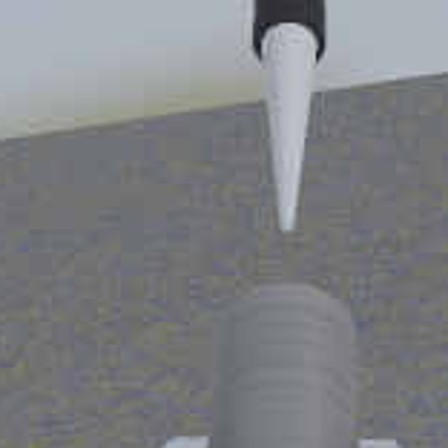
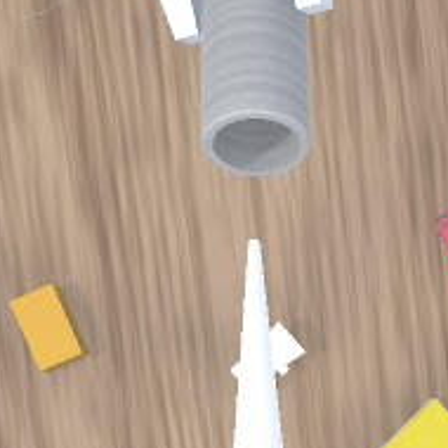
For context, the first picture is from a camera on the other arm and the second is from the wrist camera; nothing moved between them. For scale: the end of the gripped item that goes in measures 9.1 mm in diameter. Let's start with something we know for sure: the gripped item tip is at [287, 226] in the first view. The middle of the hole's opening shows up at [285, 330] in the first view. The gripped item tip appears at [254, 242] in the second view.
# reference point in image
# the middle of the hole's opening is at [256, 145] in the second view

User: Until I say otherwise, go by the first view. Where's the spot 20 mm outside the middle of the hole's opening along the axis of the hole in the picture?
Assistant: [286, 231]
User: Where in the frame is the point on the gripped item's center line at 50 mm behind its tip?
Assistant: [289, 28]
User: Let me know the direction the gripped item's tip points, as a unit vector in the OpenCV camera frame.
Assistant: [0.03, 0.66, -0.75]
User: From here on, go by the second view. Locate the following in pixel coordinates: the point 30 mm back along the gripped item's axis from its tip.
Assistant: [257, 413]
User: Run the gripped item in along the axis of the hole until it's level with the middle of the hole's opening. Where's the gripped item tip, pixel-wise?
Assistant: [253, 140]
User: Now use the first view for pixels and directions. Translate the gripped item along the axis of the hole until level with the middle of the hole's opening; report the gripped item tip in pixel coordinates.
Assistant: [285, 322]
